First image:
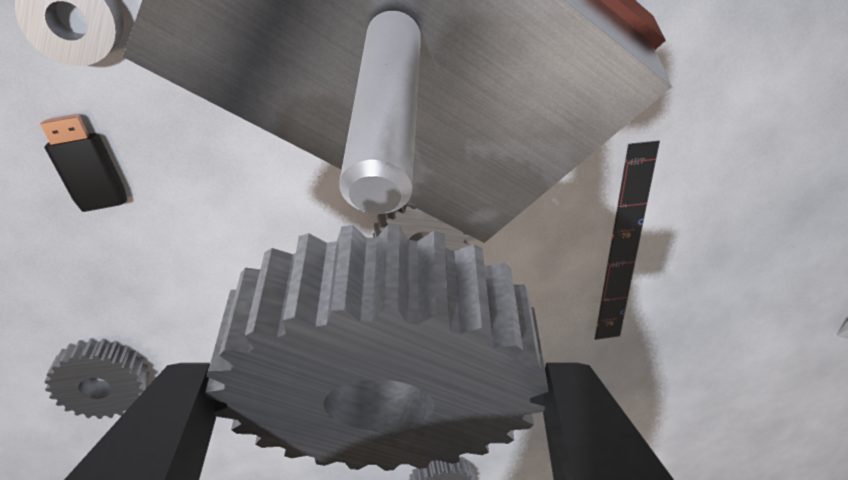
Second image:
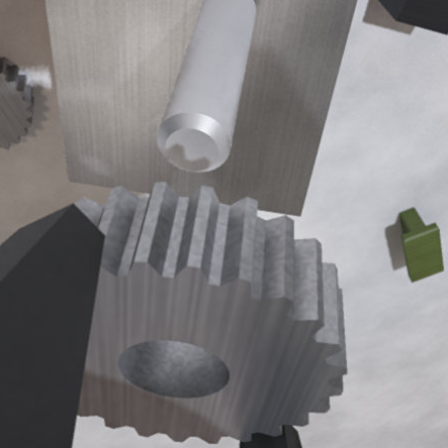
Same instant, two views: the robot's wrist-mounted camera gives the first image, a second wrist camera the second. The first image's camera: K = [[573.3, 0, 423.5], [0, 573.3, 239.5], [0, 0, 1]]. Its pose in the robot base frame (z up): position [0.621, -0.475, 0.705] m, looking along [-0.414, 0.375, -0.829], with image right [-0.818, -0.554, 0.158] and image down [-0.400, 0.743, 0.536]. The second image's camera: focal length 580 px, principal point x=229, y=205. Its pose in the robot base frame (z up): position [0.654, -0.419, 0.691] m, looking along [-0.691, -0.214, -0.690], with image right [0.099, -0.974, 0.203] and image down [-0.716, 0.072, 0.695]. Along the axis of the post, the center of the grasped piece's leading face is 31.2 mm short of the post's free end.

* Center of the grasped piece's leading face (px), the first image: x=382, y=329
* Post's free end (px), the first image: x=374, y=195
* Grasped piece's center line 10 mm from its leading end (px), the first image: x=379, y=391
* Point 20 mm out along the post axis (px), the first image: x=364, y=280
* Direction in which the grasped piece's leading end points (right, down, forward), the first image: [-0.01, -0.74, 0.68]
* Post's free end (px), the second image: x=191, y=150
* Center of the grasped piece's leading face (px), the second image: x=186, y=295
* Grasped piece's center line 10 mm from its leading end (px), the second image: x=176, y=355
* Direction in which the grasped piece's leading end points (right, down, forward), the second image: [0.09, -0.70, 0.71]
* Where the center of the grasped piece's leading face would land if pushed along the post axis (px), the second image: x=215, y=160
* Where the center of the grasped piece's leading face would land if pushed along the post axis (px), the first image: x=395, y=185
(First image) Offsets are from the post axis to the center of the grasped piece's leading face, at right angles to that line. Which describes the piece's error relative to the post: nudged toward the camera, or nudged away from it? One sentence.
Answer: It's nudged toward the camera.
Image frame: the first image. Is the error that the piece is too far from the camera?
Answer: No
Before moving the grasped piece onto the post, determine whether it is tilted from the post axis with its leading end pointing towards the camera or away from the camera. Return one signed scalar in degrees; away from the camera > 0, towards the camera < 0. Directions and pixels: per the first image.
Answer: 1
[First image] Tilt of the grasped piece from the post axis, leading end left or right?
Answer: Left
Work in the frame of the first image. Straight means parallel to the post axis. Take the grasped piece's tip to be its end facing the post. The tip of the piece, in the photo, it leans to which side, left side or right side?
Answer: left
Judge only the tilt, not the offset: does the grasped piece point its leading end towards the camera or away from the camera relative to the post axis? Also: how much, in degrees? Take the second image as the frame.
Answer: Towards, 1°
